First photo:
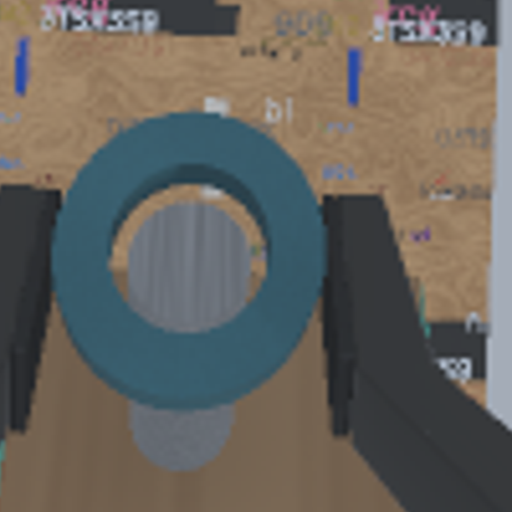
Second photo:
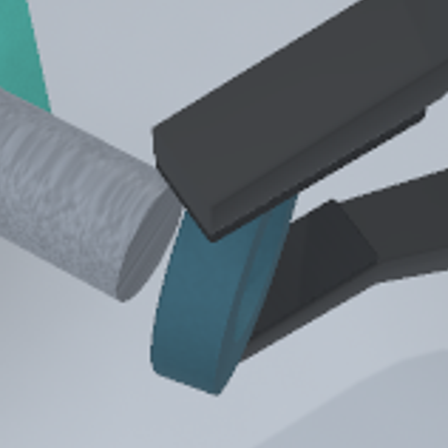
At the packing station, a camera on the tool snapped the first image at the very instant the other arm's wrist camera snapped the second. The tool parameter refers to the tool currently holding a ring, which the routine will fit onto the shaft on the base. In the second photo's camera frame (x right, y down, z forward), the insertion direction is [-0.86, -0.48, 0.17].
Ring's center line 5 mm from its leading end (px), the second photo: (247, 259)
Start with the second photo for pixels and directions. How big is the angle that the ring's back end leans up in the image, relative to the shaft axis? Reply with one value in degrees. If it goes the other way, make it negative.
9
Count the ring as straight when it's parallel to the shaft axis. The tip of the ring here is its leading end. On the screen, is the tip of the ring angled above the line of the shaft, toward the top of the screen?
No
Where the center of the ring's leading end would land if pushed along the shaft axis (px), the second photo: (163, 223)
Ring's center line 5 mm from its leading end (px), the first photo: (189, 249)
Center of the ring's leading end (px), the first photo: (188, 263)
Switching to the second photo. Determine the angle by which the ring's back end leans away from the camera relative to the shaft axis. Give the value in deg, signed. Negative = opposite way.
4
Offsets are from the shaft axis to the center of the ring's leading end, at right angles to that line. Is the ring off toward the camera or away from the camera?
away from the camera
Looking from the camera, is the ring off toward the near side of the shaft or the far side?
Far side
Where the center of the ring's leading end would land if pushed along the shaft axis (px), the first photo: (188, 282)
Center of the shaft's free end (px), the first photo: (189, 259)
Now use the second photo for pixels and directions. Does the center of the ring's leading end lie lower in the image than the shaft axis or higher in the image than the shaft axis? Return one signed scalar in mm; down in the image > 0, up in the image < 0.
-2
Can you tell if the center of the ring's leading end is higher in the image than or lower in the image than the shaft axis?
Higher
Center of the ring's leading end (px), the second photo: (200, 243)
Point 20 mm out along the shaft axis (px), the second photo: (328, 336)
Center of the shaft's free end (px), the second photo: (151, 242)
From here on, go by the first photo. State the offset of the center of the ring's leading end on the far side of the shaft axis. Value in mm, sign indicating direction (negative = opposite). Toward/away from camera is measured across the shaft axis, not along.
-2
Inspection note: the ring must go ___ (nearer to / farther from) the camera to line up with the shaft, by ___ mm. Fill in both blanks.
Farther from, 2 mm
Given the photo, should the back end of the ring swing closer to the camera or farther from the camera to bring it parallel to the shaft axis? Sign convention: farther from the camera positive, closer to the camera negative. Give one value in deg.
9
